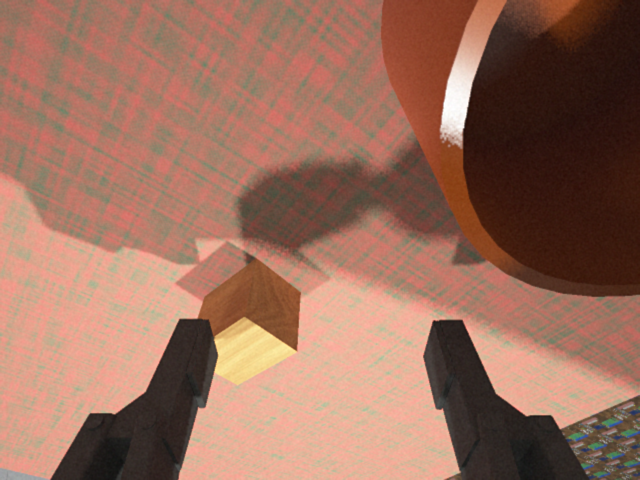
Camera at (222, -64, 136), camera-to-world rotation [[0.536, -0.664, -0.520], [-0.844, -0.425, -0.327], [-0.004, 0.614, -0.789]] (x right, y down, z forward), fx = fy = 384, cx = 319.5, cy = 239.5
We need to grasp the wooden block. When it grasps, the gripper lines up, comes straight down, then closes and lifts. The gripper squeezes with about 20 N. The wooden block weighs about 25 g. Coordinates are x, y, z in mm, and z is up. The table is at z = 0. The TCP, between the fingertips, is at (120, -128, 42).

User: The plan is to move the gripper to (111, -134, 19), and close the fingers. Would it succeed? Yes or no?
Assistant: No
